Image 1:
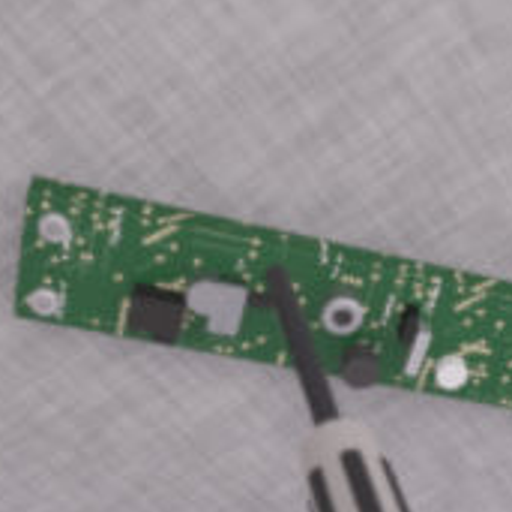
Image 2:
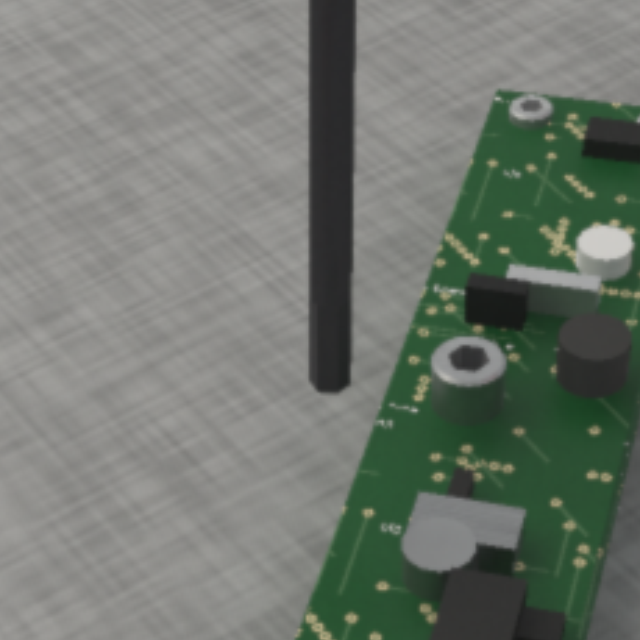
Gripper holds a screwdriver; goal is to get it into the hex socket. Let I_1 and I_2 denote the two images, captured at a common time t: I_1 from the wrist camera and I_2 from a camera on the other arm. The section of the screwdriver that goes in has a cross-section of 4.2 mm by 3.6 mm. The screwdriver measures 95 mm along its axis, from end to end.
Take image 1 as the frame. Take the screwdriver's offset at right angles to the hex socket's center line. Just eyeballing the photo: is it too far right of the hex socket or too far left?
It's too far left.
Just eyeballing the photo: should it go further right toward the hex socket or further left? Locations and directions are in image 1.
It should go further right.
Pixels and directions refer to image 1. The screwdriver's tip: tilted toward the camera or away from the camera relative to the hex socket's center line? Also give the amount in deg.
toward, 2.2 degrees
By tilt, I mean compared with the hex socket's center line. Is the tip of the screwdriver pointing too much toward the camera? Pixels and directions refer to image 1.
Yes
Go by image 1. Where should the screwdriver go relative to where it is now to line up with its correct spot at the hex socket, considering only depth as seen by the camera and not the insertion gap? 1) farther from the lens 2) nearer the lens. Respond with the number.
1
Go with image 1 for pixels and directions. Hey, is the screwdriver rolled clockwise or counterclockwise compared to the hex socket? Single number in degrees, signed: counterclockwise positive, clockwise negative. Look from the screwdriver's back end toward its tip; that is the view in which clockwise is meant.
6.9
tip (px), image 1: (275,272)
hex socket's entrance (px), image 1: (342,317)
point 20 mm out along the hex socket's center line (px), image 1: (349,376)
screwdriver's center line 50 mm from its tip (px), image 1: (337,451)
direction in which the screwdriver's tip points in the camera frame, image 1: [-0.29, -0.59, 0.75]
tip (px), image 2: (330,385)
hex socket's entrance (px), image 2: (468,358)
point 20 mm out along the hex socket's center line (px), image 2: (474,202)
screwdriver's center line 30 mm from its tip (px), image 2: (331,97)
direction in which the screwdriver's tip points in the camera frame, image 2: [0.02, 0.76, 0.65]
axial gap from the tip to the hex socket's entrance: 7.7 mm
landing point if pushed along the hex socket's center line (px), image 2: (332,442)
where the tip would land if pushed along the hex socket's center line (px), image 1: (274,252)
